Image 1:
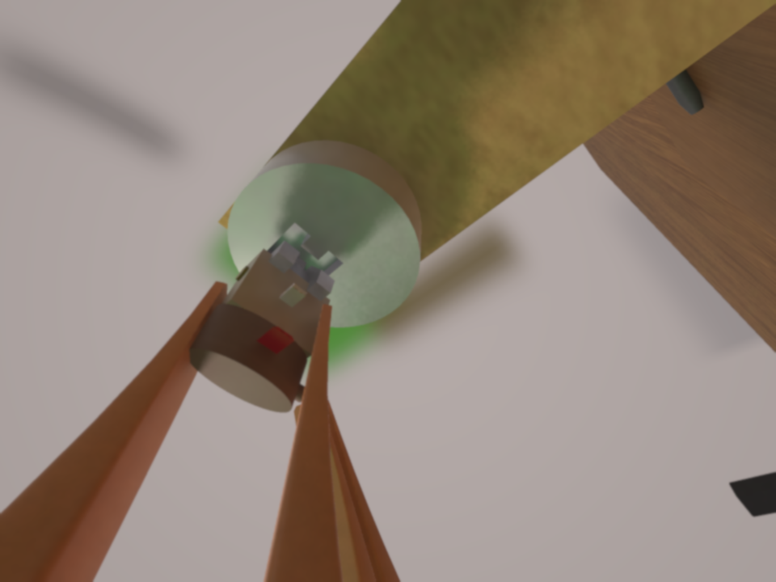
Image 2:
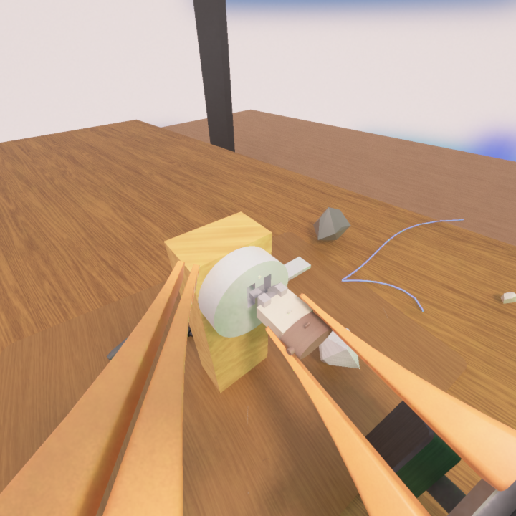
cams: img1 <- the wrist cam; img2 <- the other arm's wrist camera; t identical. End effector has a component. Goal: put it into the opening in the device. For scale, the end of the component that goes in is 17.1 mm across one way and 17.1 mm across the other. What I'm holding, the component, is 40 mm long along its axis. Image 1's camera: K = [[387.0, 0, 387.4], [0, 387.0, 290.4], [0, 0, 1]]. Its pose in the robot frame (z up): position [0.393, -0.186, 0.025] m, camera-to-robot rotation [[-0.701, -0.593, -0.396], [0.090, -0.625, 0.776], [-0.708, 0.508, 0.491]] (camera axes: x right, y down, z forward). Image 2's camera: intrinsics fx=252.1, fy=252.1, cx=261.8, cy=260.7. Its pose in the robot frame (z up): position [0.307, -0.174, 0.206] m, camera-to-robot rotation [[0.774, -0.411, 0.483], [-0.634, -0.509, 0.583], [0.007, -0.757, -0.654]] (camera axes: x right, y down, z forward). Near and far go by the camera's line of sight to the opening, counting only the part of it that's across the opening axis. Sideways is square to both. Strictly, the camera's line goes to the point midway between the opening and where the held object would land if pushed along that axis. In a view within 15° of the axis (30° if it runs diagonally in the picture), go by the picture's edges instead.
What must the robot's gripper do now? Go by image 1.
It's lined up and straight, so push it straight in.
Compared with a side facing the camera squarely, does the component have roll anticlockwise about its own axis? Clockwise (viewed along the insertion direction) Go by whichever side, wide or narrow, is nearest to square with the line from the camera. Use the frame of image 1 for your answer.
No
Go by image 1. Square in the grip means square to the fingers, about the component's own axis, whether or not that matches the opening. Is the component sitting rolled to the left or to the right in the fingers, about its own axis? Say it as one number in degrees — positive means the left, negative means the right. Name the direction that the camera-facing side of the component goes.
-29
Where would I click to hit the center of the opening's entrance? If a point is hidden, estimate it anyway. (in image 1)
(301, 260)
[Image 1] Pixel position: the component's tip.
(295, 269)
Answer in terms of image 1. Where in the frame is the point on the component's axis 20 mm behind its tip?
(272, 317)
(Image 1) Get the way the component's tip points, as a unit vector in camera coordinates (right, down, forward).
[0.09, -0.62, 0.78]
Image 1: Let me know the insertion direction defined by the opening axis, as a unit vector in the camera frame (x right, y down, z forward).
[0.09, -0.62, 0.78]
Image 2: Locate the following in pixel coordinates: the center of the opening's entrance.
(259, 291)
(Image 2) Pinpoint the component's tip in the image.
(264, 295)
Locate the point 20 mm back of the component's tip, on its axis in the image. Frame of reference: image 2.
(288, 317)
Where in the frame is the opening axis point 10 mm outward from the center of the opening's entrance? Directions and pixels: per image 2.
(270, 301)
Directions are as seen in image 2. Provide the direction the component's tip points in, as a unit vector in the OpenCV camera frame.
[-0.64, -0.51, 0.58]
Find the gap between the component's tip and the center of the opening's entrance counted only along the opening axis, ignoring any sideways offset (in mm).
4.8
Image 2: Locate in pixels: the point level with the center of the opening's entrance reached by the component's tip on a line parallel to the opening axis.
(259, 290)
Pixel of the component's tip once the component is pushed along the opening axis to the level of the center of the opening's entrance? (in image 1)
(300, 260)
